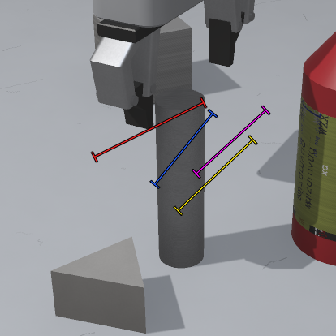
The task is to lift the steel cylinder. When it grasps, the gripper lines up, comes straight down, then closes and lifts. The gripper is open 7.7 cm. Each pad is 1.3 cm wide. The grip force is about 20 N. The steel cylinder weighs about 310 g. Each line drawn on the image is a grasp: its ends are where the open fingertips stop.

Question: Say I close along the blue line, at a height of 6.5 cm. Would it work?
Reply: Yes.
